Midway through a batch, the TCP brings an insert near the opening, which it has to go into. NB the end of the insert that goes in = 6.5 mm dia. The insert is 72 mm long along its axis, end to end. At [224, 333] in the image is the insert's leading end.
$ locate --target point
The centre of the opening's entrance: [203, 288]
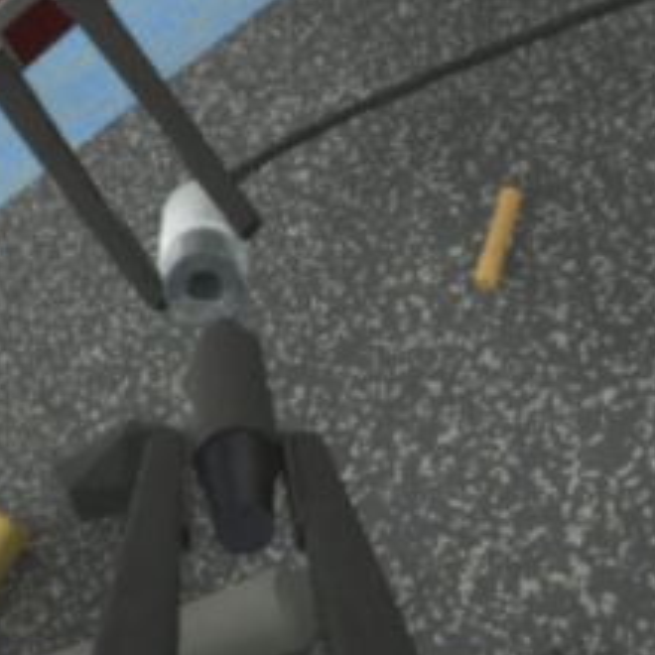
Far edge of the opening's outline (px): [204, 305]
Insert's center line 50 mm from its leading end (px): [236, 450]
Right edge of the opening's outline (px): [222, 287]
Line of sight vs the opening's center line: 21°
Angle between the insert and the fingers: 1°
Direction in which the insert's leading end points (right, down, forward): [0.01, -0.15, 0.99]
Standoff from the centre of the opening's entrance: 17.1 mm
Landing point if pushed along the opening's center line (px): [222, 299]
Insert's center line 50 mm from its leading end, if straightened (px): [233, 478]
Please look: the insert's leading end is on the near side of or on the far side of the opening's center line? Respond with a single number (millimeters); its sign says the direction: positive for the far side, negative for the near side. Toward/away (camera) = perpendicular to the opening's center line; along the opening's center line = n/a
+2.5
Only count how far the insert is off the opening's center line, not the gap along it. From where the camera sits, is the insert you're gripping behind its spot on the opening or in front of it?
Behind
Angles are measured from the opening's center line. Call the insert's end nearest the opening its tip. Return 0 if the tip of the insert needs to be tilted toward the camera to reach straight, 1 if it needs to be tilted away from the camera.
0
